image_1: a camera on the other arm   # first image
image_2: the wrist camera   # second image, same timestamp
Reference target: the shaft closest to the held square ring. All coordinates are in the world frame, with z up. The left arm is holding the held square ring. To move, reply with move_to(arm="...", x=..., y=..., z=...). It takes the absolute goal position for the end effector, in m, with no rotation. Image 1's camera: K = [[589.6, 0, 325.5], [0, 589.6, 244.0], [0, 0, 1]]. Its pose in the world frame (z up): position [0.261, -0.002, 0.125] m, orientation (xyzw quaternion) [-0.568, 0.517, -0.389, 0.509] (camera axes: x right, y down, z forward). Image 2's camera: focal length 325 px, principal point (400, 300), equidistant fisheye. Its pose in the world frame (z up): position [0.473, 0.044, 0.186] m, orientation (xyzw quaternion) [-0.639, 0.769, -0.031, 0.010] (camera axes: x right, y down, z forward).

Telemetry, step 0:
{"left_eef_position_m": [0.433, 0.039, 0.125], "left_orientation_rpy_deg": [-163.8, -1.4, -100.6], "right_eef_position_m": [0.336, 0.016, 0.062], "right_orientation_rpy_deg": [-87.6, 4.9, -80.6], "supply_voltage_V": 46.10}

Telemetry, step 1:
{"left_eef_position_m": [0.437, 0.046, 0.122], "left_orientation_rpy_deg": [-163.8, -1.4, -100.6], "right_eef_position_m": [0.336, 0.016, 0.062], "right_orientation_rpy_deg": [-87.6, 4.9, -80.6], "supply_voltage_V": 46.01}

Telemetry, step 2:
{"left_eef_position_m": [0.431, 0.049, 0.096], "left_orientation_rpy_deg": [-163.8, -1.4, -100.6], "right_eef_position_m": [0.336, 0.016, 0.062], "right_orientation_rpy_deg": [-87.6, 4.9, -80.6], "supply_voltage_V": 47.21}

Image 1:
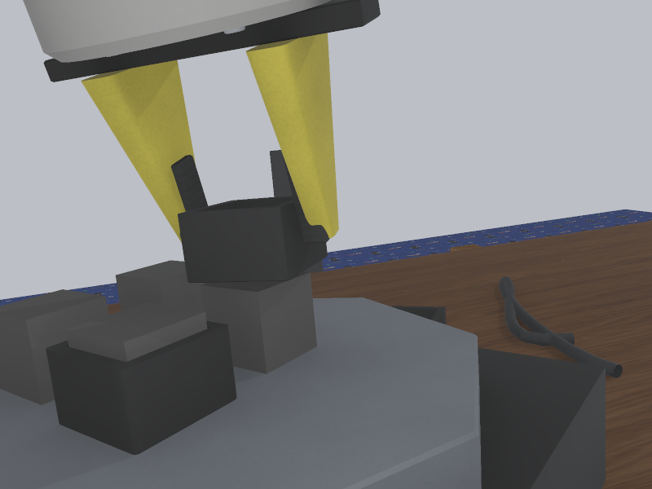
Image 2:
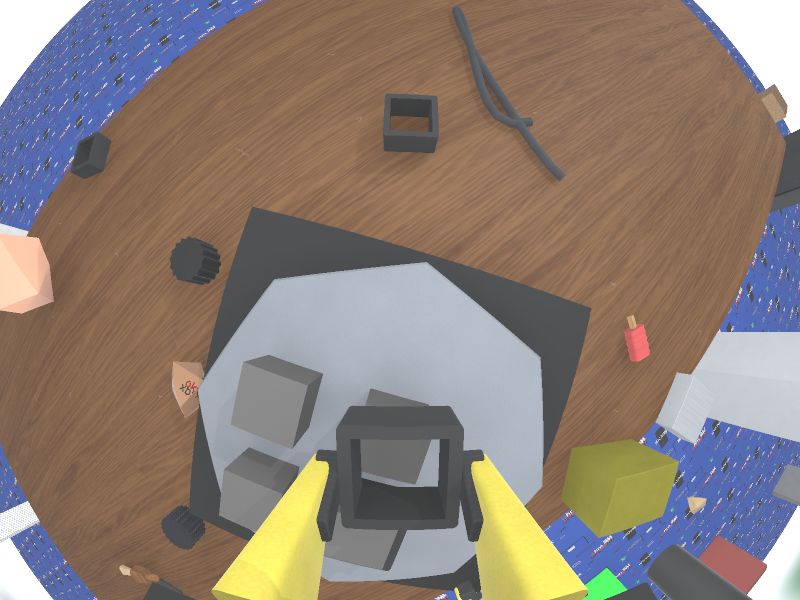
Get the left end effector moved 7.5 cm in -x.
move_to(arm="left", x=0.356, y=0.049, z=0.096)
